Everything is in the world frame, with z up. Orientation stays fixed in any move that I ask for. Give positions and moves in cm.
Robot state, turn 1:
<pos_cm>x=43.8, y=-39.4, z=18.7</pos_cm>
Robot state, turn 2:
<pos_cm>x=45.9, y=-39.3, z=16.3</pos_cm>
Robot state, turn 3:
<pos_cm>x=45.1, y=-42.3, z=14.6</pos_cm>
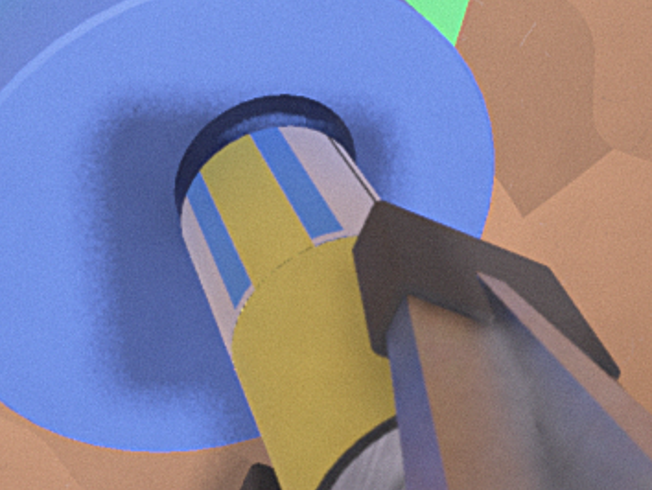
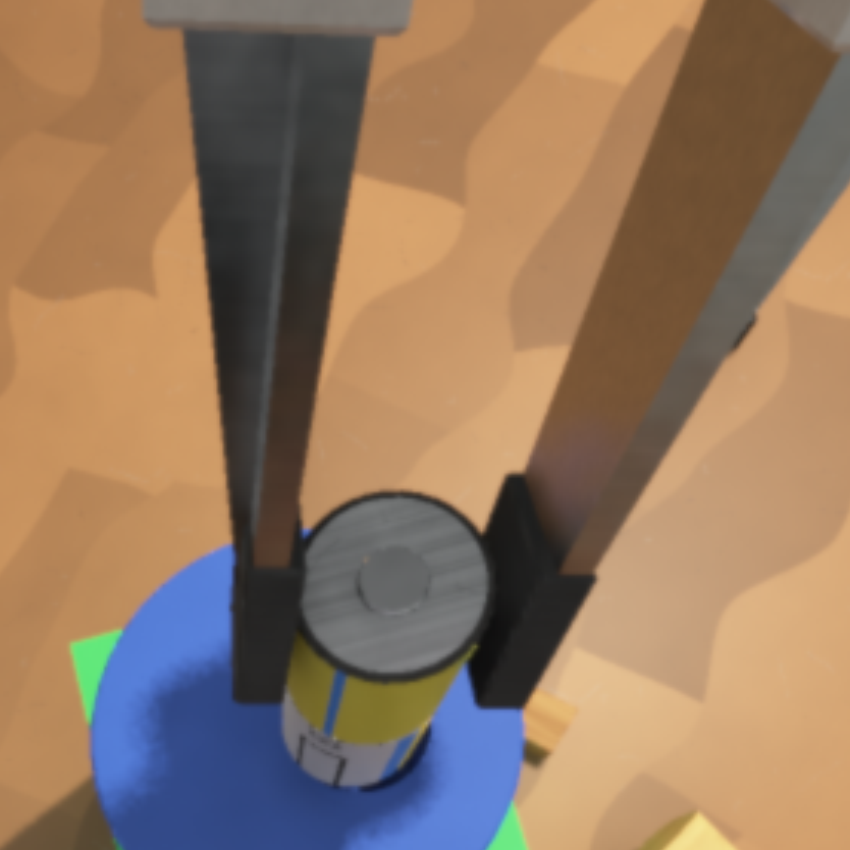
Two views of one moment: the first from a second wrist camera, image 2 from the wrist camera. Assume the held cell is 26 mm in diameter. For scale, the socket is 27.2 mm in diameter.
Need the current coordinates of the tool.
x=45.1, y=-42.3, z=14.6

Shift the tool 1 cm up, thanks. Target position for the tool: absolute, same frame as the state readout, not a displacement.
x=45.1, y=-42.3, z=15.6
